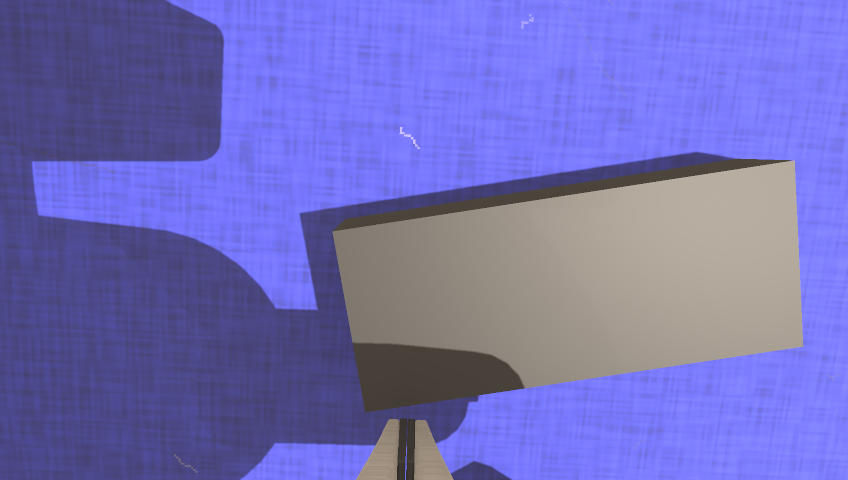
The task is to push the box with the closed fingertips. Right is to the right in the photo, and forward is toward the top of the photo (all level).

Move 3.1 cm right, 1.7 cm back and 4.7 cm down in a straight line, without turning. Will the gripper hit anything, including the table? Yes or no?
Yes
